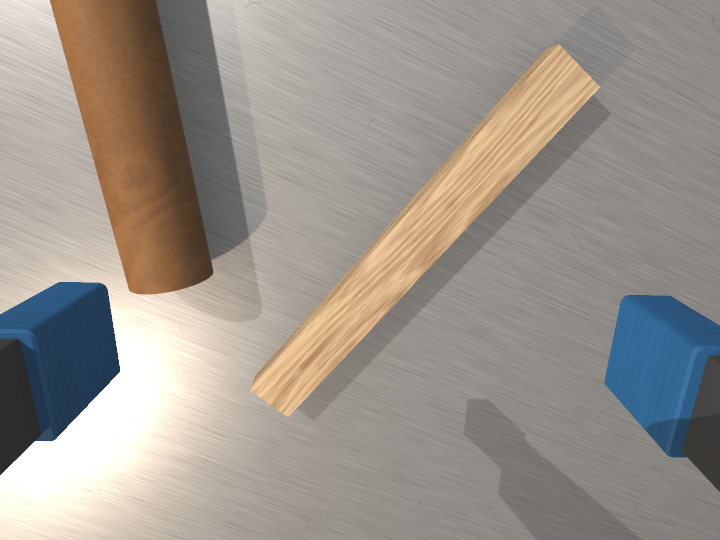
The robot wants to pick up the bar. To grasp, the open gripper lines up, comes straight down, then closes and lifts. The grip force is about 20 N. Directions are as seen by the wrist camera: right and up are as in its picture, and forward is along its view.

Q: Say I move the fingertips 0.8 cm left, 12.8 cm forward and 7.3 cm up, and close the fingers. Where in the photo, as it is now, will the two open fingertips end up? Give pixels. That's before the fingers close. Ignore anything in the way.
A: (234, 147) and (455, 152)

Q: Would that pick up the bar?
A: No.

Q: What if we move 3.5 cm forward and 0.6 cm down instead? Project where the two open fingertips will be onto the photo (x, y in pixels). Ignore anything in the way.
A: (176, 336) and (547, 344)

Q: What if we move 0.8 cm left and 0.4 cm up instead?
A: (79, 311) and (575, 323)

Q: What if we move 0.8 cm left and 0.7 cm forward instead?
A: (97, 326) and (563, 337)
